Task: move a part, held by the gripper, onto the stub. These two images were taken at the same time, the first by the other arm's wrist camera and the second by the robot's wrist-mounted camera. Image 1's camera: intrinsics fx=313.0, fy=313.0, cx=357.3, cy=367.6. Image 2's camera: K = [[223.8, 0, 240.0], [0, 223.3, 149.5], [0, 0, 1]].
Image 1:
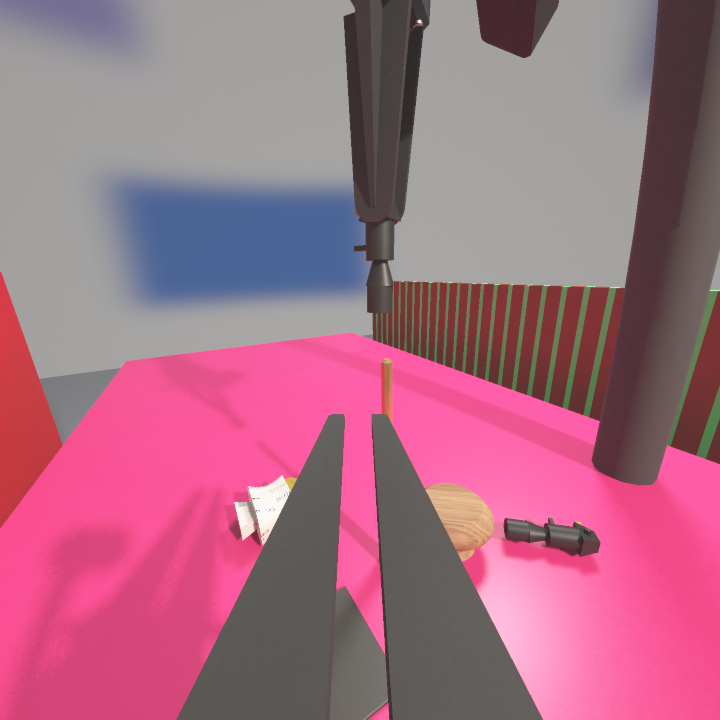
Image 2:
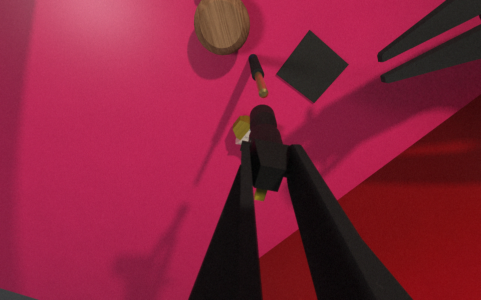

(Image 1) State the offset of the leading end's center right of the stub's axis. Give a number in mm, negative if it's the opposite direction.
-4.4
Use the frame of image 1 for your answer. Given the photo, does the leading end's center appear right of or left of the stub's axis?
left
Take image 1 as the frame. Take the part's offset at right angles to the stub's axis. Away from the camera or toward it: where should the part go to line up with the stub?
Toward it
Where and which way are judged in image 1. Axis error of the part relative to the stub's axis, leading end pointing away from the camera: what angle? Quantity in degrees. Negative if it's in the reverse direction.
-2
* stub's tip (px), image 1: (386, 359)
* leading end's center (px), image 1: (379, 312)
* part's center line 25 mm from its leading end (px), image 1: (379, 271)
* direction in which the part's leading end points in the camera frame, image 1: [0.01, 0.96, 0.27]
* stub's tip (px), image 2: (263, 94)
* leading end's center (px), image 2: (262, 116)
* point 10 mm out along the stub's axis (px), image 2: (265, 98)
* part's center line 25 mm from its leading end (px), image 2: (264, 132)
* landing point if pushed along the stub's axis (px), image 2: (258, 101)
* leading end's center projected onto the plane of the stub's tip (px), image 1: (380, 357)
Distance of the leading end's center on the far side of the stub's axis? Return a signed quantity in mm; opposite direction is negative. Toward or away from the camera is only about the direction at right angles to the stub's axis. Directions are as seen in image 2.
4.7
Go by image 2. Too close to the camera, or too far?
Too far.
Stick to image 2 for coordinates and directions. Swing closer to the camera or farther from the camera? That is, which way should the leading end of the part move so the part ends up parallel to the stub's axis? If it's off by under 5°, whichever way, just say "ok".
ok
